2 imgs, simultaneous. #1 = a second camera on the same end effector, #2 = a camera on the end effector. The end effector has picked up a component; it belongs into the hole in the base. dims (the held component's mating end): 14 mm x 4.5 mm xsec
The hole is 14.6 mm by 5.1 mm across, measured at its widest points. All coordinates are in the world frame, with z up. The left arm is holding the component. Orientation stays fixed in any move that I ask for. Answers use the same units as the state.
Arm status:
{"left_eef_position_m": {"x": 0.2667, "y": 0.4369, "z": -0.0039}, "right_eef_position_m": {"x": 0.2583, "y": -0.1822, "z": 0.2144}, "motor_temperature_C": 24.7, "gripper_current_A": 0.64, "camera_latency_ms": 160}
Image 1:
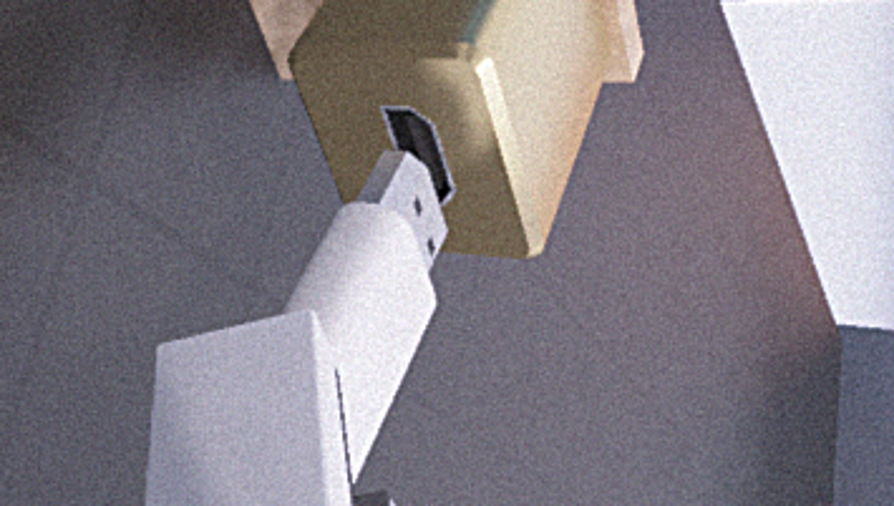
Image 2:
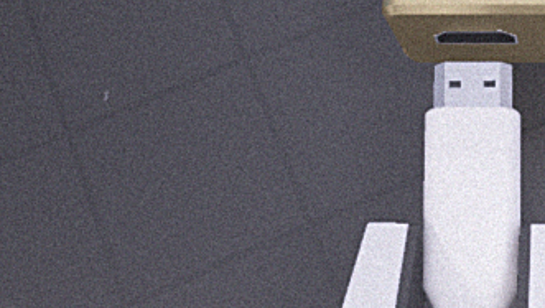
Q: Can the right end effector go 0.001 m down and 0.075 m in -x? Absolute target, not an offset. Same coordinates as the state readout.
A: {"x": 0.1833, "y": -0.1822, "z": 0.2134}
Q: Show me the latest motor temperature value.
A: 24.7 C
